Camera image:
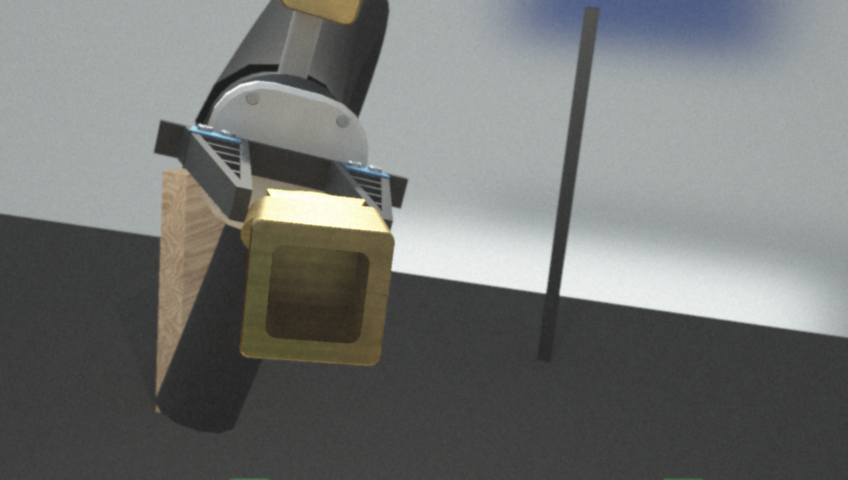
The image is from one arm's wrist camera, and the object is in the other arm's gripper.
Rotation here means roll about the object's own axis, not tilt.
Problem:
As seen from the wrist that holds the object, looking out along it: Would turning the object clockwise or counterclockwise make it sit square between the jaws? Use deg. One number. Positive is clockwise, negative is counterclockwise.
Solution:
-7

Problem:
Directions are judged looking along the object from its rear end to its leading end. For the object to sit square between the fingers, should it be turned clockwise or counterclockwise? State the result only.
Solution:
Counterclockwise

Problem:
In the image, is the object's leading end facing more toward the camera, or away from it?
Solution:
Toward
